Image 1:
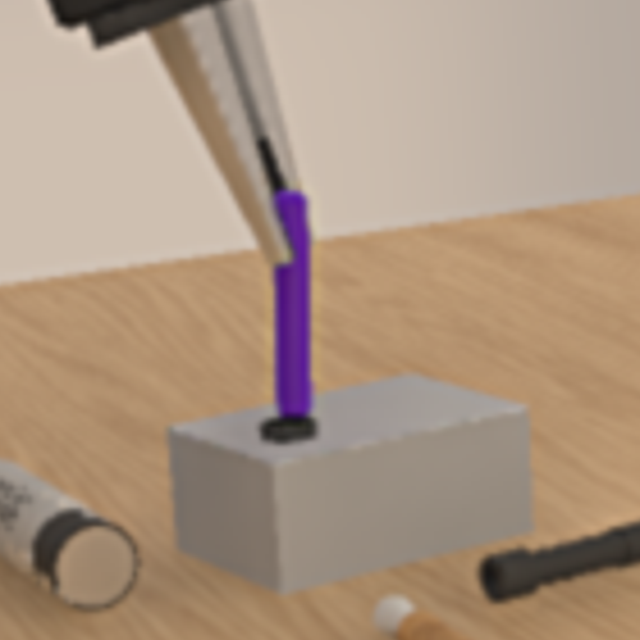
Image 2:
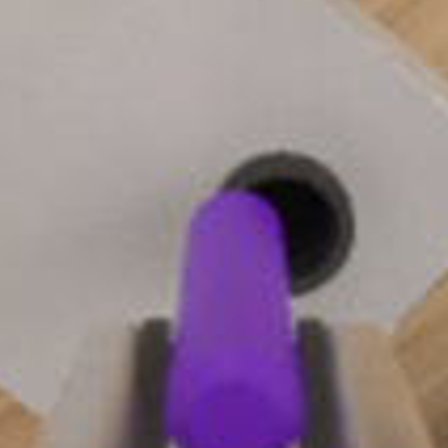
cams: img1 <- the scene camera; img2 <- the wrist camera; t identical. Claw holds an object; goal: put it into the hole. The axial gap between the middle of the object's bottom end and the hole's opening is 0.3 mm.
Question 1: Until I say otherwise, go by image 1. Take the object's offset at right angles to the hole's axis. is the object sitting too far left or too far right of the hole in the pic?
too far right
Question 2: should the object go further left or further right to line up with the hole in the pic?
further left
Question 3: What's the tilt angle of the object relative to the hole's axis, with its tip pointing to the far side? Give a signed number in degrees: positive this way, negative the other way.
+1.0
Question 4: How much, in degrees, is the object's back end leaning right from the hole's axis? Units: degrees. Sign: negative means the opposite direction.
+2.9
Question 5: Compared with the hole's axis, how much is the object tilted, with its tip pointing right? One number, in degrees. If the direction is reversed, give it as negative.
-2.9
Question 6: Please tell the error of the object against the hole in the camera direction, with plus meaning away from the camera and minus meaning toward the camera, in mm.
+4.2 mm
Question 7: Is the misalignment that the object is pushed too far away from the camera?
Yes
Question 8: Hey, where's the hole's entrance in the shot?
(288, 421)
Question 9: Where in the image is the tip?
(294, 415)
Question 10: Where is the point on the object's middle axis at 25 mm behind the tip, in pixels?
(292, 310)
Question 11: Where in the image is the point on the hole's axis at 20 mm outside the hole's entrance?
(282, 337)
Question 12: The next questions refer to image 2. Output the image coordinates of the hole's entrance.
(282, 230)
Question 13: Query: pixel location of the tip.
(234, 232)
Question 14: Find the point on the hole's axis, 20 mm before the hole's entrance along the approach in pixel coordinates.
(289, 297)
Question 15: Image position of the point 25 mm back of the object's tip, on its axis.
(233, 303)
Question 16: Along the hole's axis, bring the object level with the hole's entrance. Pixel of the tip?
(234, 231)
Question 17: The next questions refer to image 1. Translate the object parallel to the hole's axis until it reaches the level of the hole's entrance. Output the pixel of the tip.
(294, 416)
